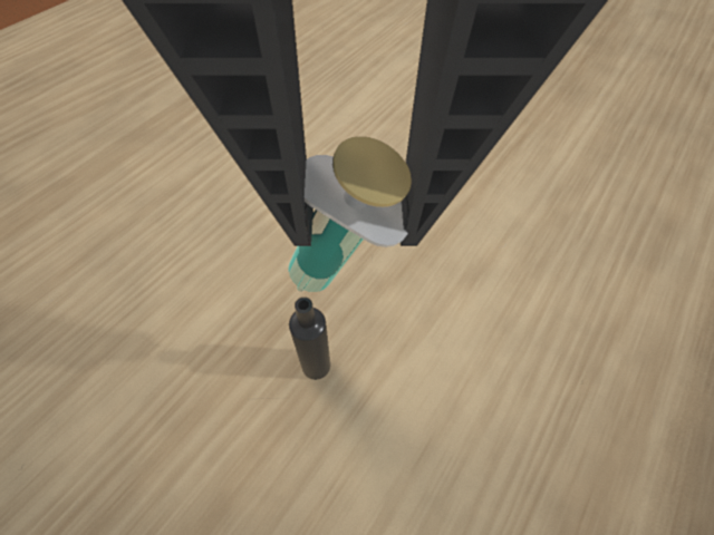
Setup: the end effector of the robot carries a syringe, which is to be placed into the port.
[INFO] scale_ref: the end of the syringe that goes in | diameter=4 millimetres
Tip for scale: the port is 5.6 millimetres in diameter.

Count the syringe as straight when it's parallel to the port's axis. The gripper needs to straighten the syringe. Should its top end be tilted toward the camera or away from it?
away

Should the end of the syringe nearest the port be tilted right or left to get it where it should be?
right

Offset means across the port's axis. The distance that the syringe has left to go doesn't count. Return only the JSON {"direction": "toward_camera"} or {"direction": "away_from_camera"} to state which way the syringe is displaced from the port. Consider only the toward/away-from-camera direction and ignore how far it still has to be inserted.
{"direction": "away_from_camera"}
